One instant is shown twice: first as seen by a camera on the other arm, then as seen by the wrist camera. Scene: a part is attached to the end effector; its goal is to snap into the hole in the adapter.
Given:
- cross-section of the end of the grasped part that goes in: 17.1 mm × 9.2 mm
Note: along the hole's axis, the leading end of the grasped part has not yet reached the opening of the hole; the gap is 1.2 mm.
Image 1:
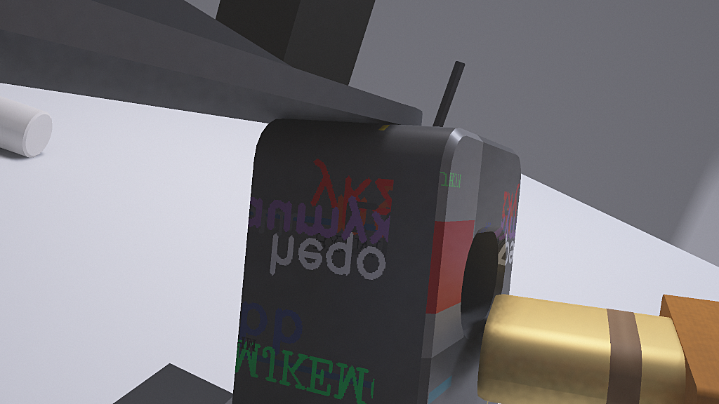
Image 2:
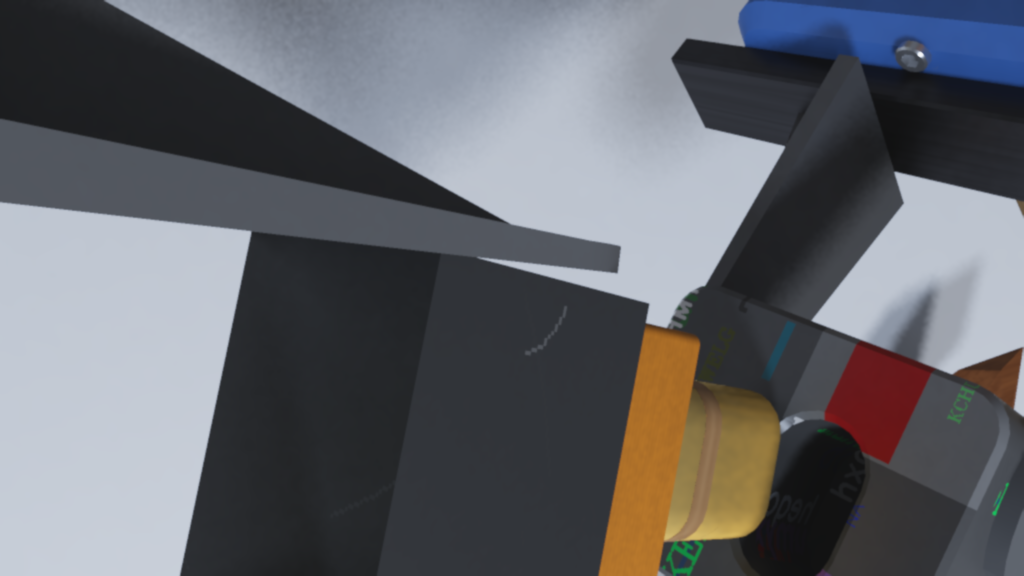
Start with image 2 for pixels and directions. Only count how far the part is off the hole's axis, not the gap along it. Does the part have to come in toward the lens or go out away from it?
in
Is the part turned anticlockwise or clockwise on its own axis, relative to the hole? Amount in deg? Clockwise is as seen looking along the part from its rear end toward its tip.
12 deg anticlockwise
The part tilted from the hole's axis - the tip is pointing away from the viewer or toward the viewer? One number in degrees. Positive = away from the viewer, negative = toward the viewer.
-1
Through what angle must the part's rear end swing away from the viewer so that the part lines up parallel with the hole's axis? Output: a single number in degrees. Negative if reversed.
-1
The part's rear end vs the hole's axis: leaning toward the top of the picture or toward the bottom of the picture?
down
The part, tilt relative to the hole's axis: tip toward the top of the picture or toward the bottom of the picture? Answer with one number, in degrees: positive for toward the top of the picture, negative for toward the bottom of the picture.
7
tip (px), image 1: x=487, y=343
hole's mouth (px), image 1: x=485, y=279
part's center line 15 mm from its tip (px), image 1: x=622, y=365
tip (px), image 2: x=740, y=463
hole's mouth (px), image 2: x=796, y=500
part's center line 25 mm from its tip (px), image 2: x=607, y=454
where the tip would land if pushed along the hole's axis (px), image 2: x=745, y=464
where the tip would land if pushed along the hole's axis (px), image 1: x=478, y=341
